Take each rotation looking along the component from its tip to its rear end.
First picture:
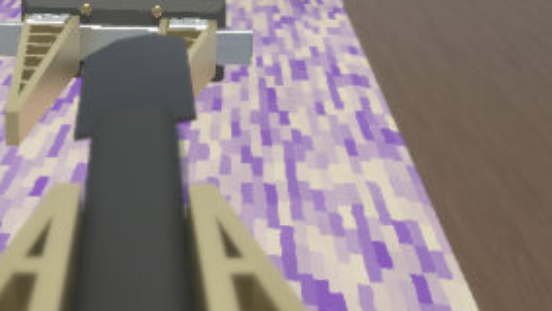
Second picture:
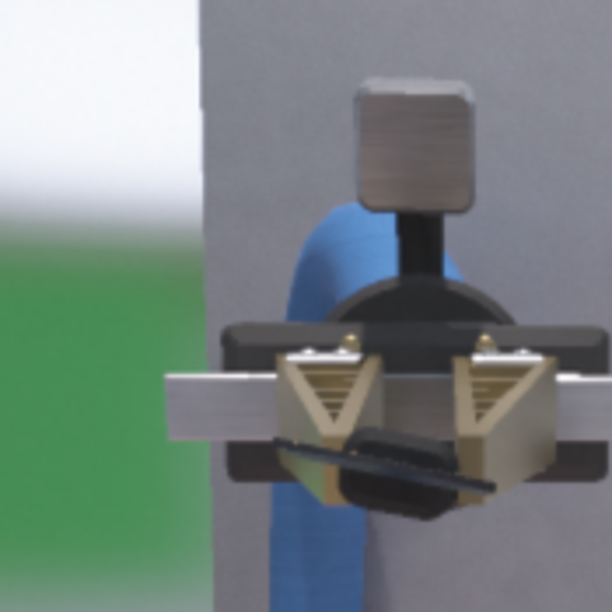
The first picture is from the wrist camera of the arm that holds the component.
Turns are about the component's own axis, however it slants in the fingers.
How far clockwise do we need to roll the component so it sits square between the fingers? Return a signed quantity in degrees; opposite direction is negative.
-12

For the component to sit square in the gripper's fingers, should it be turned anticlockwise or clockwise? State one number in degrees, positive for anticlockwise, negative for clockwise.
12
